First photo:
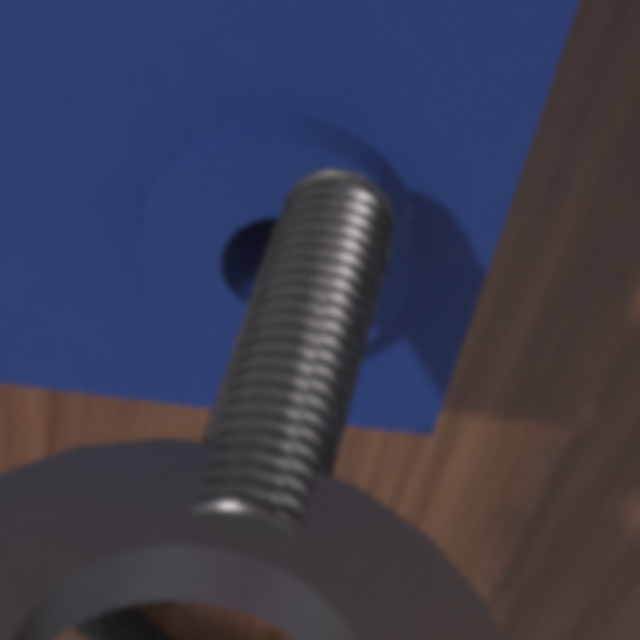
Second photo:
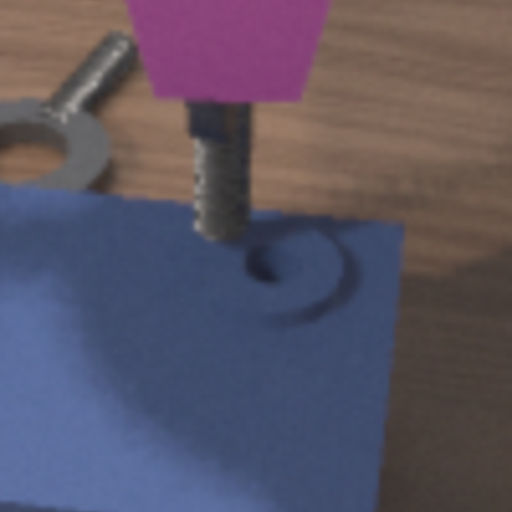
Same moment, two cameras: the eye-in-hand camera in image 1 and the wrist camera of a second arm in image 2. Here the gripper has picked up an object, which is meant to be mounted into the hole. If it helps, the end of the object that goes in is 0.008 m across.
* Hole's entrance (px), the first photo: [277, 265]
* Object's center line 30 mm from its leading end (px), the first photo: [240, 548]
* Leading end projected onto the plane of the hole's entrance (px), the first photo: [339, 181]
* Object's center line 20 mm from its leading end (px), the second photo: [223, 126]
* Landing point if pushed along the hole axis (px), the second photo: [221, 244]

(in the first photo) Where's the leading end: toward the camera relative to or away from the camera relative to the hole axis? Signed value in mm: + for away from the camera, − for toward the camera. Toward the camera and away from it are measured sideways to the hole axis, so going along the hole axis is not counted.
-7

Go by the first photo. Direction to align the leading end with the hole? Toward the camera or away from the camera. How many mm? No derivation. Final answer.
Away, 7 mm
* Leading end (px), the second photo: [222, 222]
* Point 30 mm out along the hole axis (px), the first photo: [267, 581]

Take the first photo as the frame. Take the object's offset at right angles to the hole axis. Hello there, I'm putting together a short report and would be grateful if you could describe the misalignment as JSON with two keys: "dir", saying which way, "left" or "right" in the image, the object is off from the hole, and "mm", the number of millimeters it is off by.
{"dir": "right", "mm": 4}

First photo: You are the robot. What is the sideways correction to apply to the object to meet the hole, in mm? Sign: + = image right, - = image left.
-4 mm
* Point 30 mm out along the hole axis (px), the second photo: [278, 90]
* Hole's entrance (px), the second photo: [272, 264]
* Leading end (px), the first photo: [339, 217]
